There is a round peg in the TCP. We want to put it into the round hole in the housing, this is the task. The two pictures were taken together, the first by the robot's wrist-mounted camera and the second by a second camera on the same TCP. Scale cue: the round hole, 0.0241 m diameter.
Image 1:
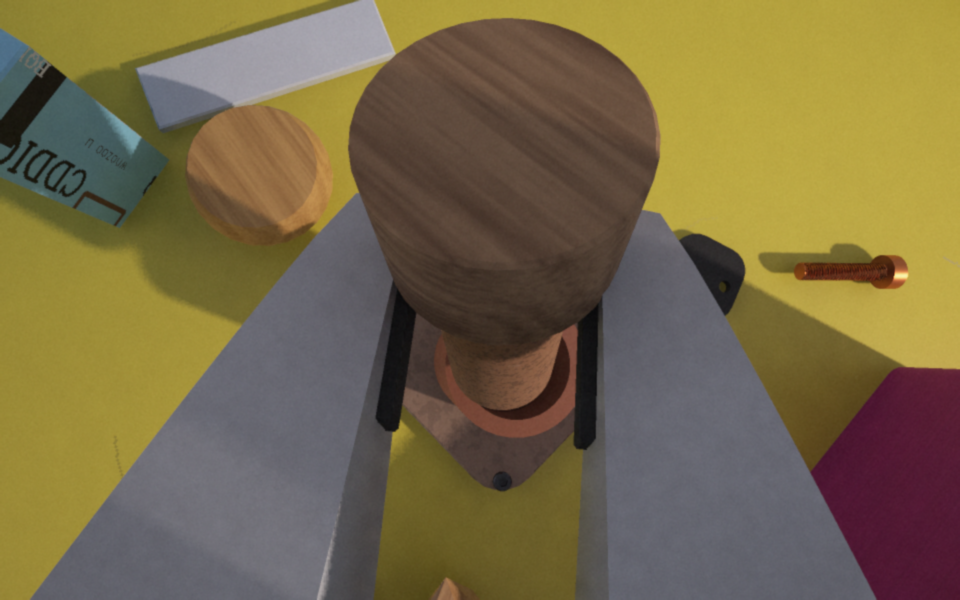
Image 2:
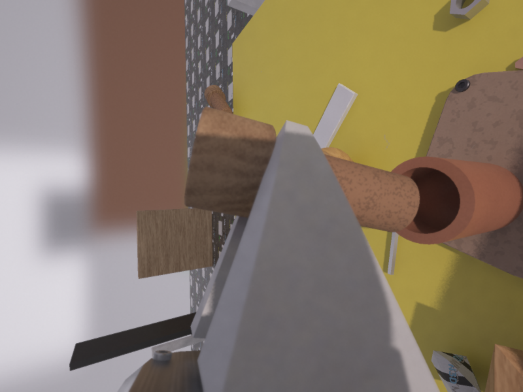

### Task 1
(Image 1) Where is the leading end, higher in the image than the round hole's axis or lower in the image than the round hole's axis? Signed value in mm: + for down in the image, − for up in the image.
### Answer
-0.8
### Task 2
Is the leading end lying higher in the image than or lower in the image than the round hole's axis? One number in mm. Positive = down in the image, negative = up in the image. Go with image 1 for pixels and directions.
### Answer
-0.8
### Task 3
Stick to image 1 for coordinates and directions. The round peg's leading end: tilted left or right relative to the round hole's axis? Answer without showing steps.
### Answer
right
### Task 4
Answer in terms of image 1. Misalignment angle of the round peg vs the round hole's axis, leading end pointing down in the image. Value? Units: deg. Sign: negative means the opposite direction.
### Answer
19
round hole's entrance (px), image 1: (517, 364)
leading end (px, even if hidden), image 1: (501, 362)
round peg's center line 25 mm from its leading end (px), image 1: (501, 317)
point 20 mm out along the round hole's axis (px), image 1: (537, 367)
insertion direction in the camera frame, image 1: [-0.13, 0.08, 0.99]
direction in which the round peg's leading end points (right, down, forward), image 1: [0.03, 0.40, 0.92]
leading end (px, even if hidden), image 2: (398, 204)
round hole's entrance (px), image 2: (420, 200)
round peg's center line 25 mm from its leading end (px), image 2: (337, 190)
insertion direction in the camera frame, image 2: [0.87, -0.02, 0.50]
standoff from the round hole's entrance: 6.3 mm
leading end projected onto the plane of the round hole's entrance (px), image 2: (407, 203)
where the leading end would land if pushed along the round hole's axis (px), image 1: (496, 361)
